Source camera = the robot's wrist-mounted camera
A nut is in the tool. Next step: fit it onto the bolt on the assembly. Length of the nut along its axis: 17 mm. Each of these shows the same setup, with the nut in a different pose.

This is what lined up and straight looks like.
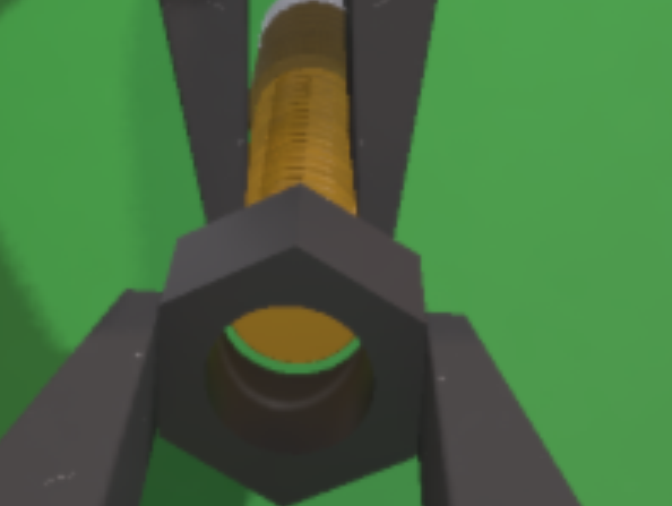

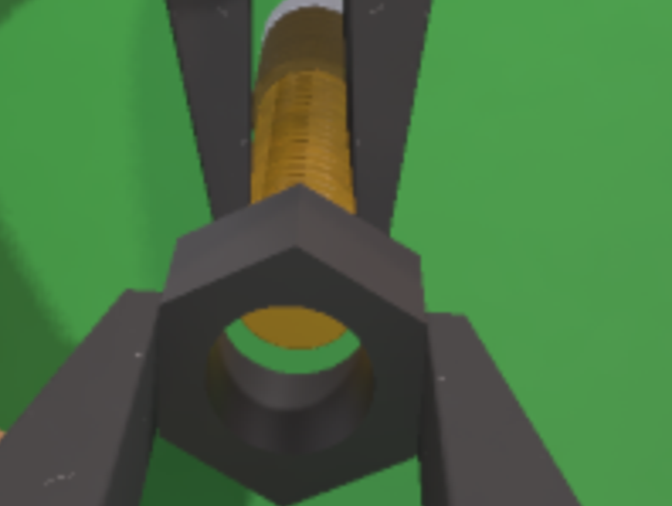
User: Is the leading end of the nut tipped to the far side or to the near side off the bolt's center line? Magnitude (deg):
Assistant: 0 degrees

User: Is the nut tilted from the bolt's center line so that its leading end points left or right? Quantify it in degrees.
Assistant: 0 degrees

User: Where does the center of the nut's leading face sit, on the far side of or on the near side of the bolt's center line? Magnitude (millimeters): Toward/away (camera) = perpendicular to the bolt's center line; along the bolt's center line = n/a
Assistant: near side, 4 mm
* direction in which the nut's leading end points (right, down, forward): [0.09, -0.28, 0.96]
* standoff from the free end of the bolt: 11 mm

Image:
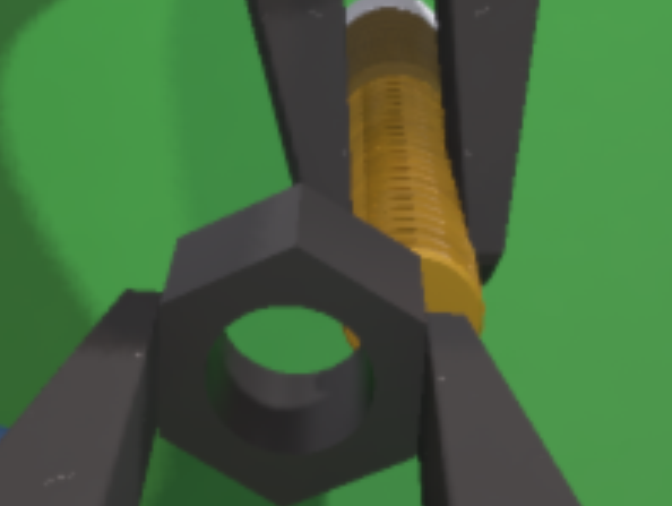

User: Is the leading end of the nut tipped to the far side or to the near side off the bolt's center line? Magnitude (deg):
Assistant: 0 degrees

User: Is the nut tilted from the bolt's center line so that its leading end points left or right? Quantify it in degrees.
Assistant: 0 degrees

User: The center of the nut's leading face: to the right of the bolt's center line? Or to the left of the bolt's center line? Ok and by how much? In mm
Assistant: left, 16 mm

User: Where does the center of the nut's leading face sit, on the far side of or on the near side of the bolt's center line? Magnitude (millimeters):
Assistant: near side, 1 mm
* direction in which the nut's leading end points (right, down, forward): [0.09, -0.28, 0.96]
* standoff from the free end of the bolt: 0 mm

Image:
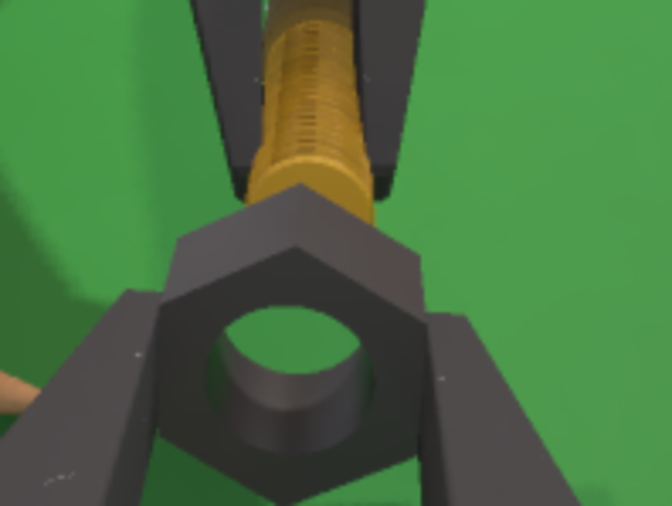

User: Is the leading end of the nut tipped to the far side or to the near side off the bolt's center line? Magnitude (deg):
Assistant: 0 degrees

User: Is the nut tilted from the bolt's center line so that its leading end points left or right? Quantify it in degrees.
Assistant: 0 degrees

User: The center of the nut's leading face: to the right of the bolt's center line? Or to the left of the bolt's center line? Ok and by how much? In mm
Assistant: left, 1 mm

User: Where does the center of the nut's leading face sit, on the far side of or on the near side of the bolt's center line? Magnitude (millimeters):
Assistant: far side, 2 mm
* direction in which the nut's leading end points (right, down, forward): [0.09, -0.28, 0.96]
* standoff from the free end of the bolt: 22 mm

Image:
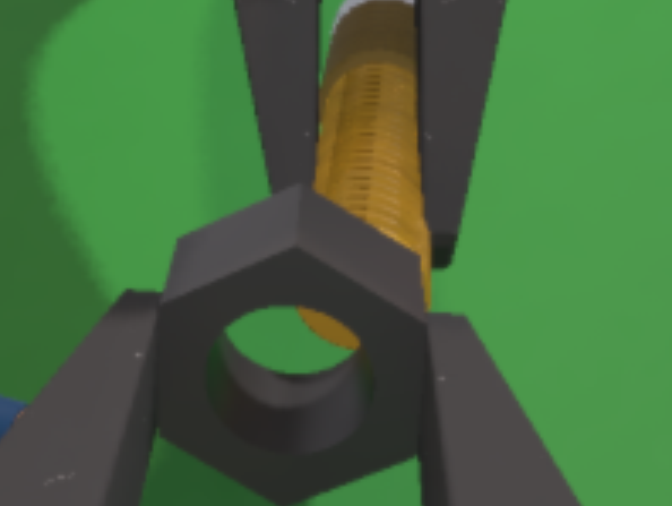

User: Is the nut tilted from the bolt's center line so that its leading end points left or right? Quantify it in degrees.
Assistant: left, 4 degrees

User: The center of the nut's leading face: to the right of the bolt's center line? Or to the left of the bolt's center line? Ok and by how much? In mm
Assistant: left, 8 mm
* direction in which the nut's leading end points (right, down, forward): [0.09, -0.28, 0.96]
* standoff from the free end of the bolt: 5 mm

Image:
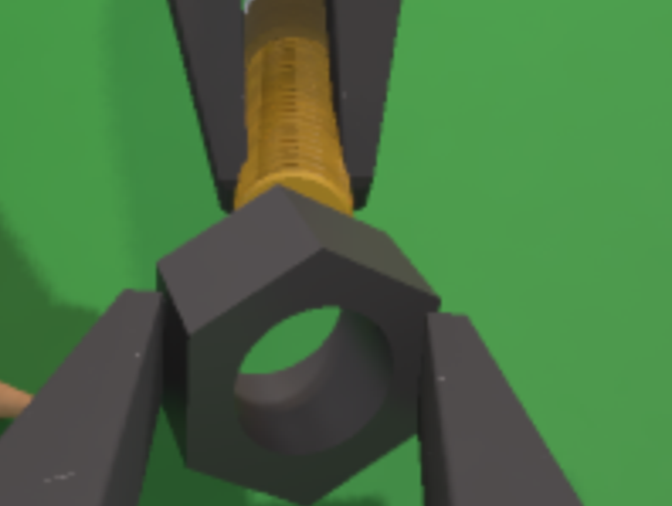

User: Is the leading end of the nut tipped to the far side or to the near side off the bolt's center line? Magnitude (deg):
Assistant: near side, 2 degrees

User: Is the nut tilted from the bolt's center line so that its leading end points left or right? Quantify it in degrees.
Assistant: left, 19 degrees

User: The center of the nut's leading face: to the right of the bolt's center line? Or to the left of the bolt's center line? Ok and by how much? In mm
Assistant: left, 3 mm

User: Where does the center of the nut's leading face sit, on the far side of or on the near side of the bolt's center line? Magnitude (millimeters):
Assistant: near side, 6 mm
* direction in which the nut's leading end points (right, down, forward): [-0.28, -0.30, 0.91]
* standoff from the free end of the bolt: 33 mm

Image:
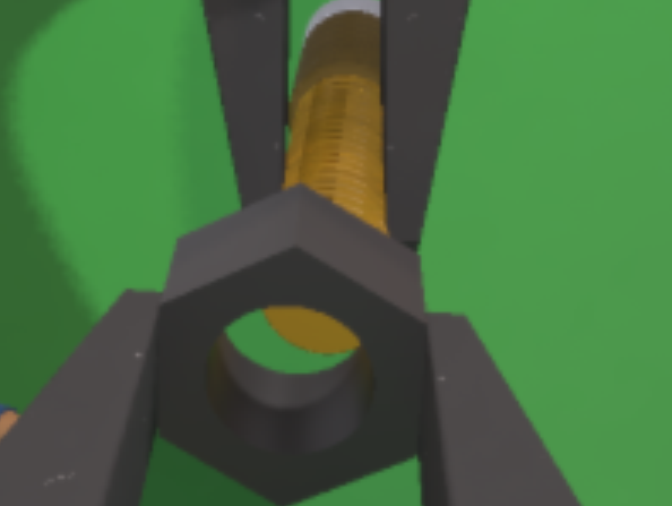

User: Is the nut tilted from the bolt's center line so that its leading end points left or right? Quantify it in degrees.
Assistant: left, 3 degrees

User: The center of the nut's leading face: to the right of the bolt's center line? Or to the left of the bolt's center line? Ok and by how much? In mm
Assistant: left, 4 mm

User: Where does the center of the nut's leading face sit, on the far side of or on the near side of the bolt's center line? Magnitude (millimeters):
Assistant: near side, 5 mm
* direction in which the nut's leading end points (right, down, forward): [0.09, -0.28, 0.96]
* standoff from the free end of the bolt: 12 mm

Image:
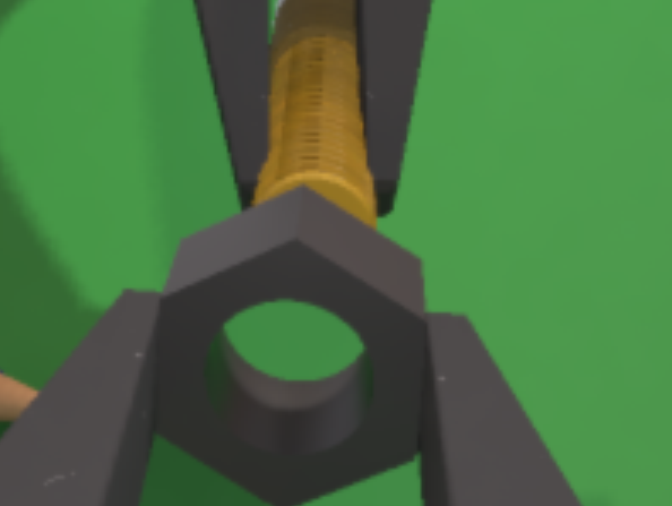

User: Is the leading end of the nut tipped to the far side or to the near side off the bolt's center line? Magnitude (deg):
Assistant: far side, 3 degrees

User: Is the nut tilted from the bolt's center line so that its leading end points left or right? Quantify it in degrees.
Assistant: right, 1 degree

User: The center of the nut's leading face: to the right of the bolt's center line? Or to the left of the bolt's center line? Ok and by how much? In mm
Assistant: left, 2 mm

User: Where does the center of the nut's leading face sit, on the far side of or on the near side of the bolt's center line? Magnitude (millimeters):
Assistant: near side, 2 mm
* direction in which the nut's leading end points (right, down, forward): [0.11, -0.22, 0.97]
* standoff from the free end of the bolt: 26 mm
